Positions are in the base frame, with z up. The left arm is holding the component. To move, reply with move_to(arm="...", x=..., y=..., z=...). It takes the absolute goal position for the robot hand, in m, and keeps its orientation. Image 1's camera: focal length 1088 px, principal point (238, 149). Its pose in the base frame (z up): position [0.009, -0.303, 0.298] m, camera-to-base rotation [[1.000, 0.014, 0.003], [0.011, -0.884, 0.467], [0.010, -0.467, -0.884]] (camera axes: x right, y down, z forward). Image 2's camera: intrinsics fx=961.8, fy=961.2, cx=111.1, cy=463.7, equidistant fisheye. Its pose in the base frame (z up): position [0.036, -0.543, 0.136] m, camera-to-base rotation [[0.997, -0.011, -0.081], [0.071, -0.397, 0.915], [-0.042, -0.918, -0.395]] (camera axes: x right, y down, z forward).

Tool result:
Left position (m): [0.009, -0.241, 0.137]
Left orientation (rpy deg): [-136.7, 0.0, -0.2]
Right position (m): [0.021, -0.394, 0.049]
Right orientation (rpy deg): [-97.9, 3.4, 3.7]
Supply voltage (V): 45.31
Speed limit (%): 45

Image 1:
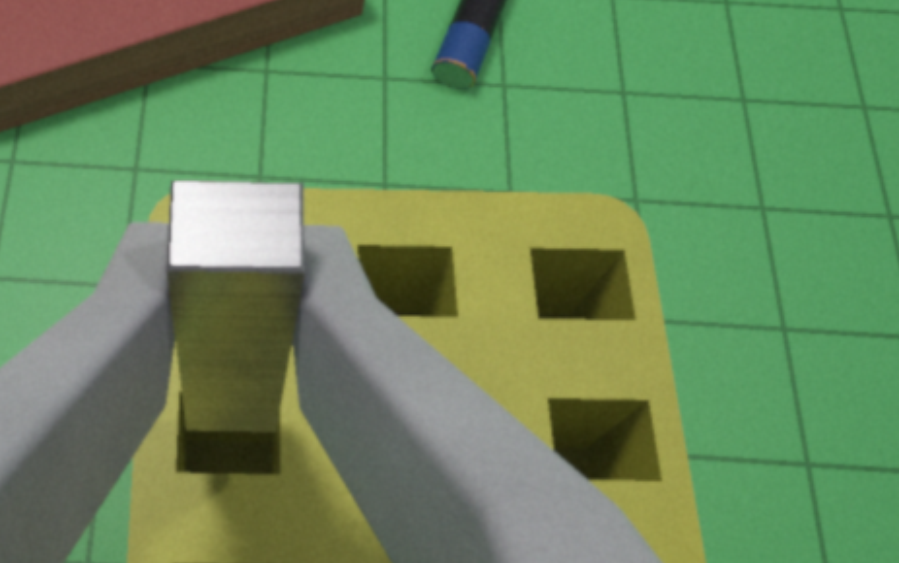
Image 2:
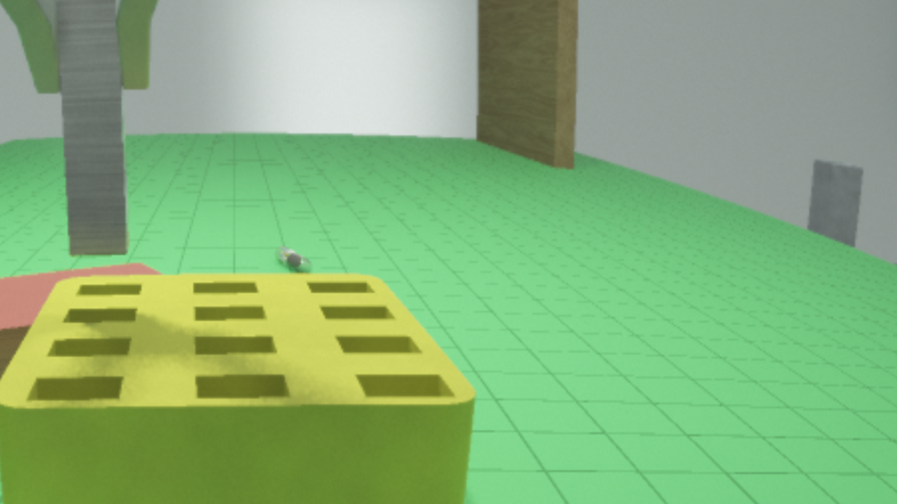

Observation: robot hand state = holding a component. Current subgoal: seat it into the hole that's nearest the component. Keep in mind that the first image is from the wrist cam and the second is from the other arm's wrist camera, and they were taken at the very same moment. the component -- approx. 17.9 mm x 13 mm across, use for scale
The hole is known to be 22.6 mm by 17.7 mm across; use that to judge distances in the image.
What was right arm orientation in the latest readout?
[-97.9, 3.4, 3.7]
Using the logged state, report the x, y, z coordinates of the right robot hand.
[0.021, -0.394, 0.049]
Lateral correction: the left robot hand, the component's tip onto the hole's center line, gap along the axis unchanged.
move_to(arm="left", x=0.008, y=-0.243, z=0.137)
